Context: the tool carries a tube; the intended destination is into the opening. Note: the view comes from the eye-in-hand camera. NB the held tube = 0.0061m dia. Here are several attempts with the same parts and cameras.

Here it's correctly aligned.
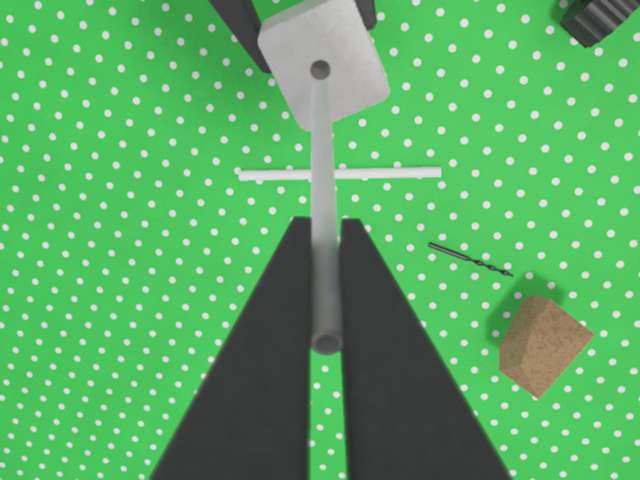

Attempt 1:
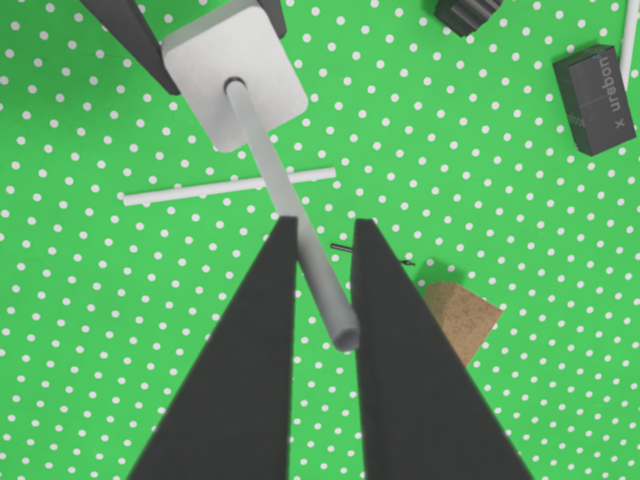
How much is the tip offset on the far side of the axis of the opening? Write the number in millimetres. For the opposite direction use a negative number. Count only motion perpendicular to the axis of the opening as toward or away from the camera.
0
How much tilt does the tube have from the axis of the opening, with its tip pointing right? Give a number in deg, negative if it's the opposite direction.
0
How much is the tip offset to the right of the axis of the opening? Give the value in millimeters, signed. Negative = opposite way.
0
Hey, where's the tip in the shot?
(235, 90)
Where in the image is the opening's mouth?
(234, 87)
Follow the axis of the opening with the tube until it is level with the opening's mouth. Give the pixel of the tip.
(234, 87)

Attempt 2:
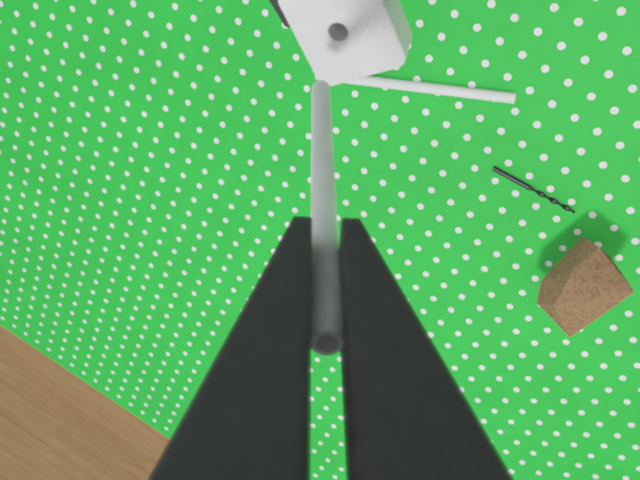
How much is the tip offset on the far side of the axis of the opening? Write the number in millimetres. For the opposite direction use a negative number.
2
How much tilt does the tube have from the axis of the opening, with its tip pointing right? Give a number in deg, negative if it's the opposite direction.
-8
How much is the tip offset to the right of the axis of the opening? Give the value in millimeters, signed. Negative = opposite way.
2
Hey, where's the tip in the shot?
(320, 88)
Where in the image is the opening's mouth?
(337, 33)
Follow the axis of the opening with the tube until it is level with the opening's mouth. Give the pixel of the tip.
(341, 41)

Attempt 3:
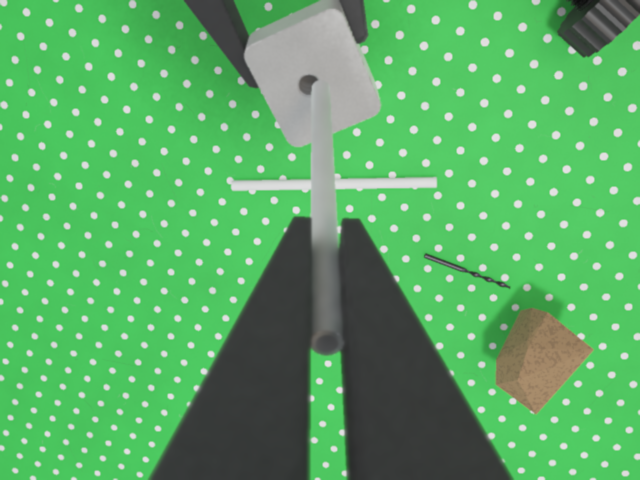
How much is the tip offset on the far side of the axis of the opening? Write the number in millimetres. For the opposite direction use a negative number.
-2
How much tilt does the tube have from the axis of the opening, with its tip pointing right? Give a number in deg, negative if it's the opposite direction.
0
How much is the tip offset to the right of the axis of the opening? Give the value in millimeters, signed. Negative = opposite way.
4
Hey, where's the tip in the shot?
(320, 88)
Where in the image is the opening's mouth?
(309, 85)
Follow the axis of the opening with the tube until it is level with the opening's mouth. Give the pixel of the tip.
(320, 80)

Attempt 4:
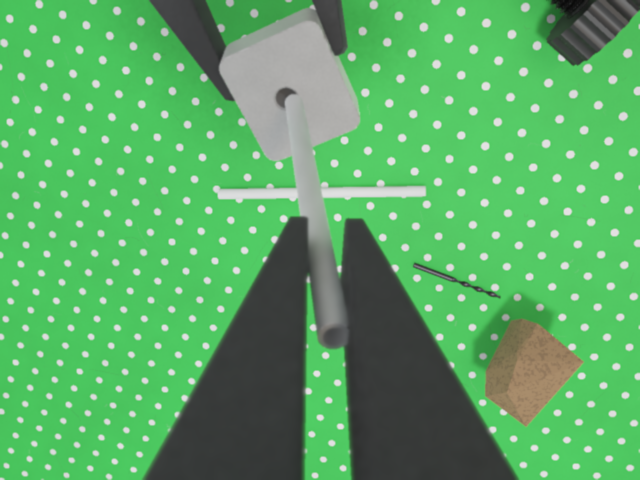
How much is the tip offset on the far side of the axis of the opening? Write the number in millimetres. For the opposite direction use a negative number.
1
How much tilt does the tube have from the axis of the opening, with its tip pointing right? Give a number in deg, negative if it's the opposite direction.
-4
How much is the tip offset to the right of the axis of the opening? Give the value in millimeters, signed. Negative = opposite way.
3
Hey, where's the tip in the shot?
(294, 103)
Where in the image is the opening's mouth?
(286, 98)
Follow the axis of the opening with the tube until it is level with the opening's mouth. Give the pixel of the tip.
(294, 102)

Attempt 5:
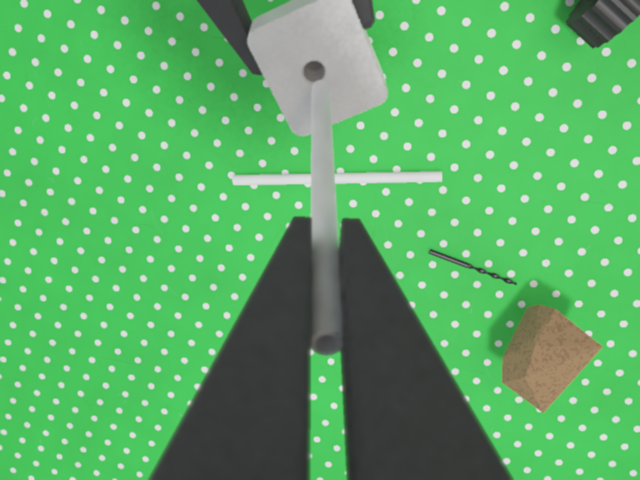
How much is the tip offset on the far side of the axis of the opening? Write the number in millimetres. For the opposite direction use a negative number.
5
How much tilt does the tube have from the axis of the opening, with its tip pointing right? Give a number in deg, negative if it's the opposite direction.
0
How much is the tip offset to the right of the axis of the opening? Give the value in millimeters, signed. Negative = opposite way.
2
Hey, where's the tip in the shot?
(320, 88)
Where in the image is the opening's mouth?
(314, 72)
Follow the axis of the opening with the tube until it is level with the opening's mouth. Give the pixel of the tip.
(320, 85)

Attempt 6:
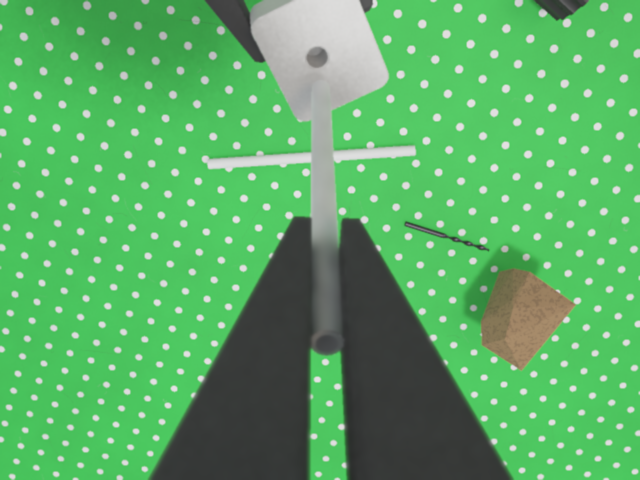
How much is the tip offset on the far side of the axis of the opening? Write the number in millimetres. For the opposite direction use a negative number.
7
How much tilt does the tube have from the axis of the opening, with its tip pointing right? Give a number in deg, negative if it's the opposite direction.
5
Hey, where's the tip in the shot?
(320, 88)
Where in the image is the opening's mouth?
(317, 58)
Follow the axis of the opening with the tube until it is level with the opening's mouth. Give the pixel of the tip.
(317, 77)
